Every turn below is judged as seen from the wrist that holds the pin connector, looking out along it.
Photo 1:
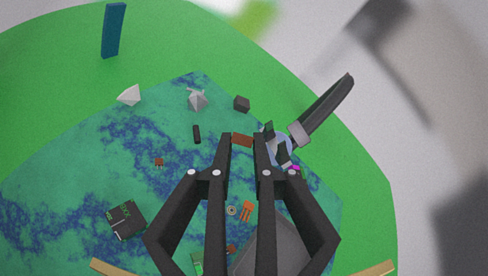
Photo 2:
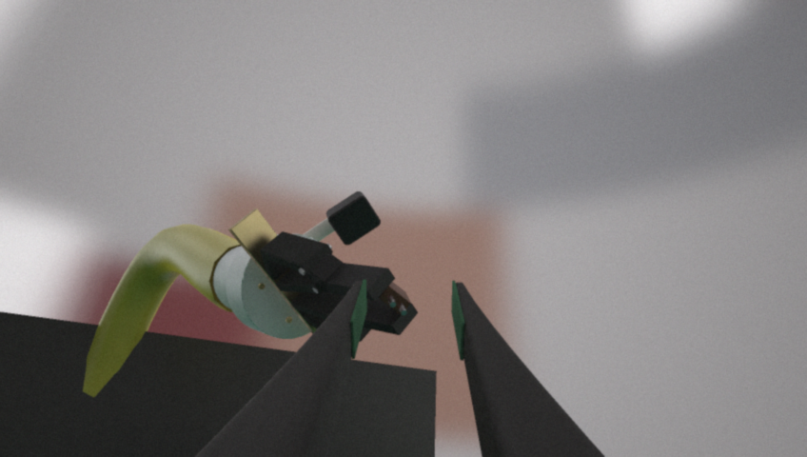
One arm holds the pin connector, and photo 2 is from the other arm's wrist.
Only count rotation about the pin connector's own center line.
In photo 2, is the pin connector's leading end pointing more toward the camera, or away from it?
toward

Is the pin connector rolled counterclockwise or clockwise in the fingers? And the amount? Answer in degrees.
16.2° clockwise

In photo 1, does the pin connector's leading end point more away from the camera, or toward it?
away

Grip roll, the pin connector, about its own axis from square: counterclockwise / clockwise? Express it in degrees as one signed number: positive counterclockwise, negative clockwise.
-16.2
